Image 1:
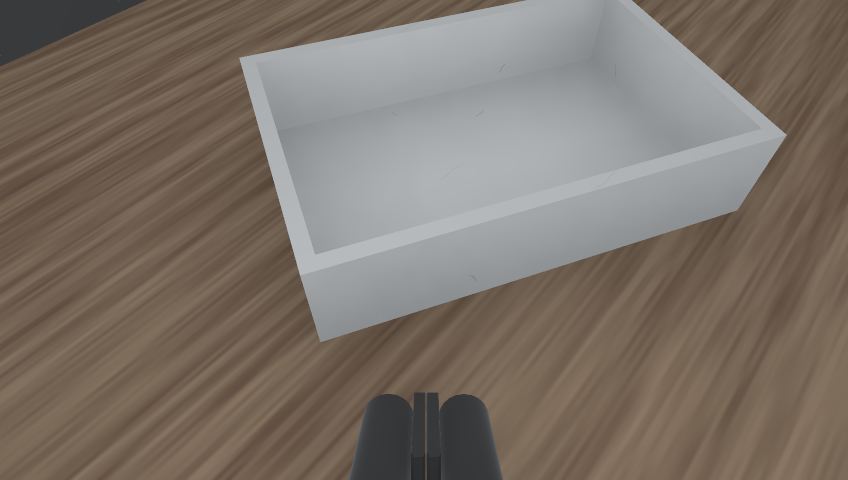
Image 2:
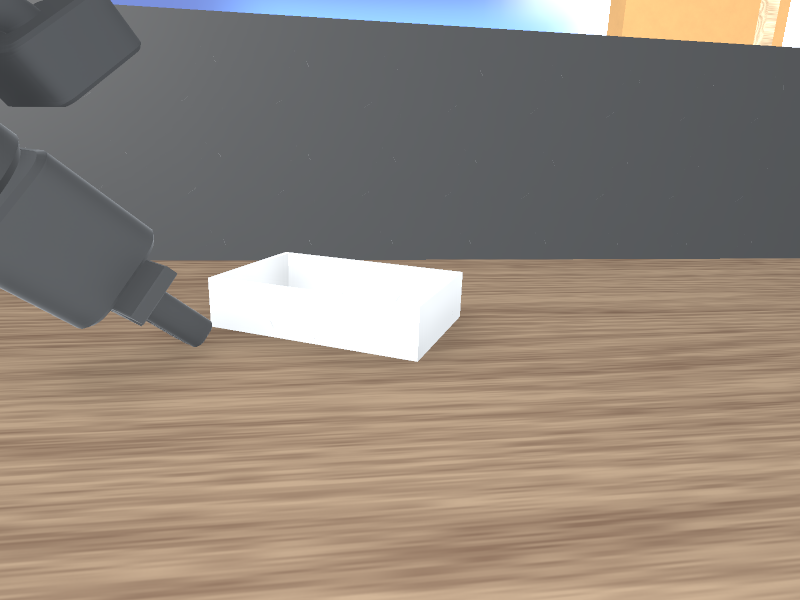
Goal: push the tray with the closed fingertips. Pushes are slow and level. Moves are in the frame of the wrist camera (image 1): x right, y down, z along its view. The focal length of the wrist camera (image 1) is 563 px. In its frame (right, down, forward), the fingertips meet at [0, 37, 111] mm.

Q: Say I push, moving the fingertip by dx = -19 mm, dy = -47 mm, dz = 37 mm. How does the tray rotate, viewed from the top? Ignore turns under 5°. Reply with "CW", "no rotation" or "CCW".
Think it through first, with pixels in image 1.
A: The push goes from [426, 426] to [353, 202].
In image 1, it goes mostly up.
The center of mass is at [487, 146].
The push's line passes left of the center of mass.
Pushing up, left of the center of mass, turns it clockwise.
Answer: CW

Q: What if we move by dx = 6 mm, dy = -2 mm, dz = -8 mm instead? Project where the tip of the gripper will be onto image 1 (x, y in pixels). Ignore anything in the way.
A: [456, 428]

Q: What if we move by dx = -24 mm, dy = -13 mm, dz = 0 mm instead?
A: [306, 360]
